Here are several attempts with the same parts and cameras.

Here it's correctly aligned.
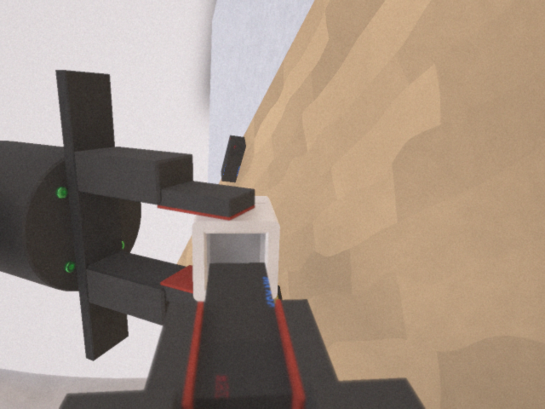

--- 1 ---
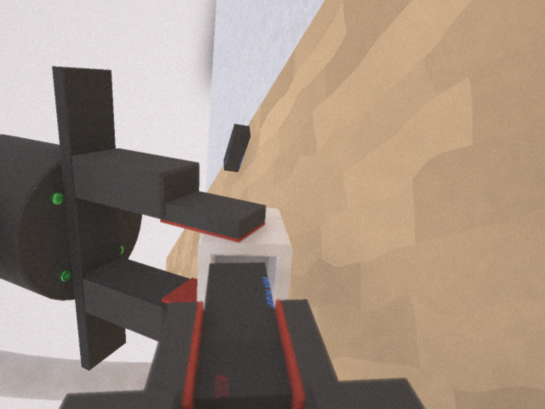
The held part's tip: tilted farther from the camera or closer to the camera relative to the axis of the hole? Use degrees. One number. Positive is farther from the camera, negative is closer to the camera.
3
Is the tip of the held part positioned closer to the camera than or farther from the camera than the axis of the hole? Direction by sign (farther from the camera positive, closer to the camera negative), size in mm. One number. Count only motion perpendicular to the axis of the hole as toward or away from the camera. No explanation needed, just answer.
-4
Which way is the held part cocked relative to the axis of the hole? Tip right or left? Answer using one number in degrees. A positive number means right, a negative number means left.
0
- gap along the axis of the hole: 9 mm

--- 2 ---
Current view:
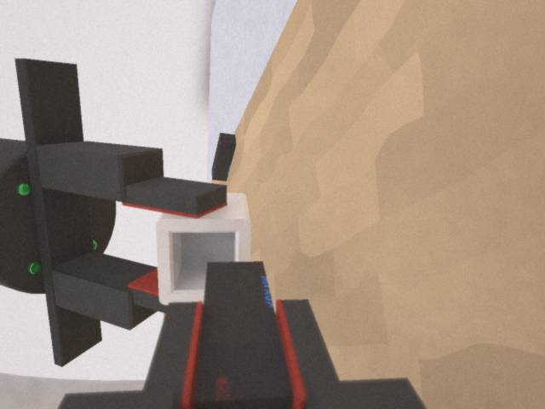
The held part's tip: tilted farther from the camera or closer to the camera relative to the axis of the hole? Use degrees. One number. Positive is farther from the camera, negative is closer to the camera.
-1
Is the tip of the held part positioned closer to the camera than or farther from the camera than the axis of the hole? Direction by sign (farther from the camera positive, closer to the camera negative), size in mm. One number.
2
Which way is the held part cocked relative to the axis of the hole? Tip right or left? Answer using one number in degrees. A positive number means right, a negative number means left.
-1
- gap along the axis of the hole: 13 mm

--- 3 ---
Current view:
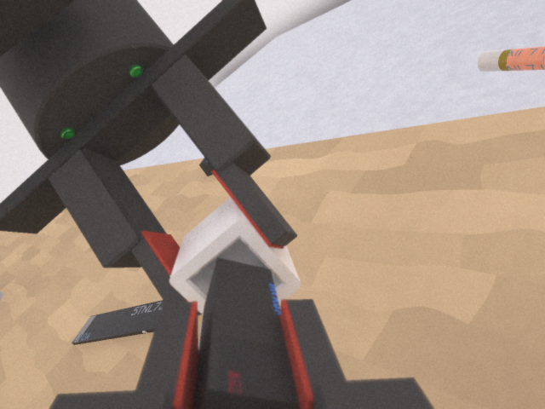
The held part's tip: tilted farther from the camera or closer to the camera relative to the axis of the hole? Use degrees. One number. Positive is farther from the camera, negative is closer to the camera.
0
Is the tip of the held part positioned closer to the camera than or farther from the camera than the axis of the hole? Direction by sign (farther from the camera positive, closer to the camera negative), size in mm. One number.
0
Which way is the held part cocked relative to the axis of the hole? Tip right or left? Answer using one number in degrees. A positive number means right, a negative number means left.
0
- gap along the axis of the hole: 3 mm

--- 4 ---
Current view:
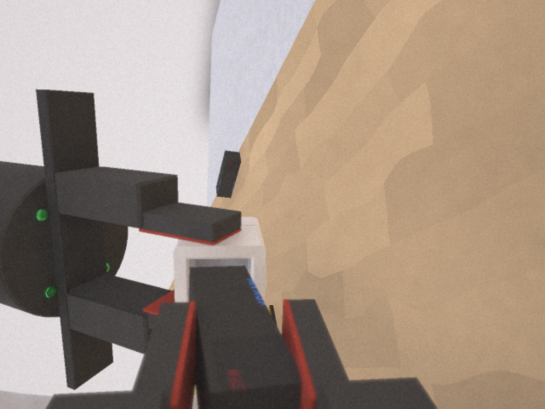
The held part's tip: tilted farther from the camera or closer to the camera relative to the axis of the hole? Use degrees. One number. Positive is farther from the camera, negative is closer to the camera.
1
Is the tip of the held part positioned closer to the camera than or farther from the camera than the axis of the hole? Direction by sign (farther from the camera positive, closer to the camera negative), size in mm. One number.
-5
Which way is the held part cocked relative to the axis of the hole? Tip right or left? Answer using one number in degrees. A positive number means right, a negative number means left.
-9
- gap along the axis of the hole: 13 mm

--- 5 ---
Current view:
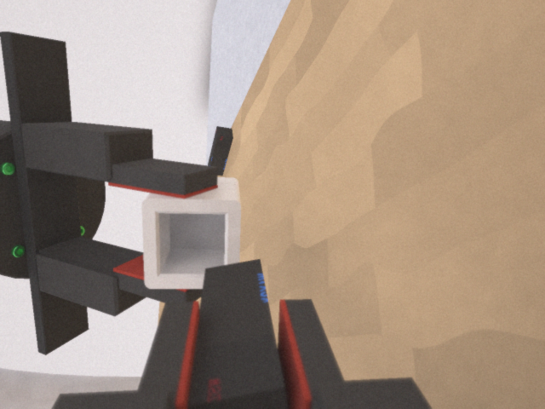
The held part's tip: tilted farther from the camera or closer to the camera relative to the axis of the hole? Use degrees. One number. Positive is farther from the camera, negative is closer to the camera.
0
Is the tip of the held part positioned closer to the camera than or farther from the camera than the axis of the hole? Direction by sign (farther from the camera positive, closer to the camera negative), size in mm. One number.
9
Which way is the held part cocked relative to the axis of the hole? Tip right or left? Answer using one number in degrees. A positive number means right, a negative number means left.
0
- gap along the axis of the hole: 10 mm

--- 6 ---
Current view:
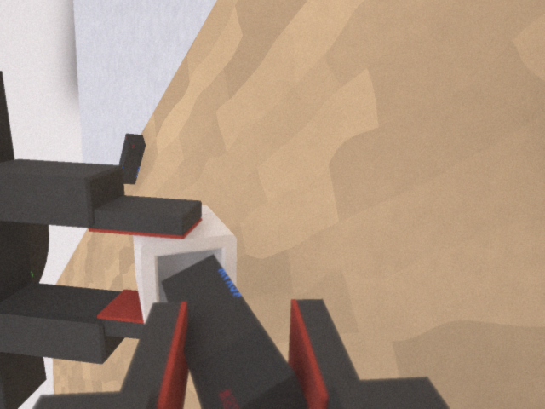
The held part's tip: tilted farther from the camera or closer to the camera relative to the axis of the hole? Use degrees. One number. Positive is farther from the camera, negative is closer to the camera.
0
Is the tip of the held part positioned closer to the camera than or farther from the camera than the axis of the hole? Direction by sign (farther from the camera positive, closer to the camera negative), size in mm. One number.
-3
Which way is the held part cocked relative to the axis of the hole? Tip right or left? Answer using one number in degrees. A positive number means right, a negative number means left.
0
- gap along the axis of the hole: 11 mm

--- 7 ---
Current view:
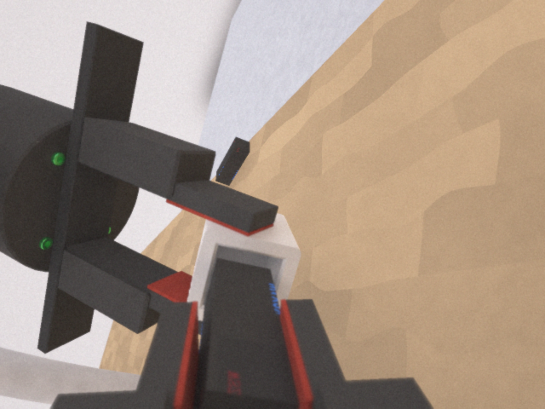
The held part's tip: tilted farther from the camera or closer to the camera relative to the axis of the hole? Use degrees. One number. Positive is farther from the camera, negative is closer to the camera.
0
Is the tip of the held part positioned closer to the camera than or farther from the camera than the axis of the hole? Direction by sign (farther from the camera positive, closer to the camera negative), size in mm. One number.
1
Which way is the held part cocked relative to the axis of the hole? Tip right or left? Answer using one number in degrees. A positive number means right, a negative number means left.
0
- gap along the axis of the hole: 2 mm
